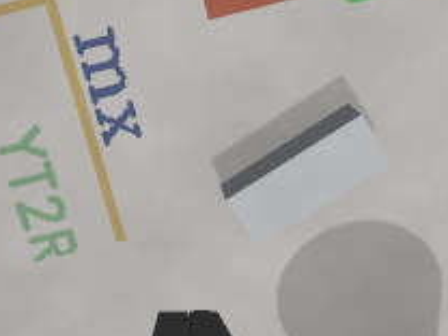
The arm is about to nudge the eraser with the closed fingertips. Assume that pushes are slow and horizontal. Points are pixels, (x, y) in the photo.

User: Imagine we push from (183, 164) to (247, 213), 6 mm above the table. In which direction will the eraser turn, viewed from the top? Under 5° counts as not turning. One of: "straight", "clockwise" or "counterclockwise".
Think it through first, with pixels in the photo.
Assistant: In the photo, it goes mostly right.
The center of mass is at (303, 174).
The push's line passes below the center of mass.
Pushing right, below the center of mass, turns it counterclockwise.
Answer: counterclockwise
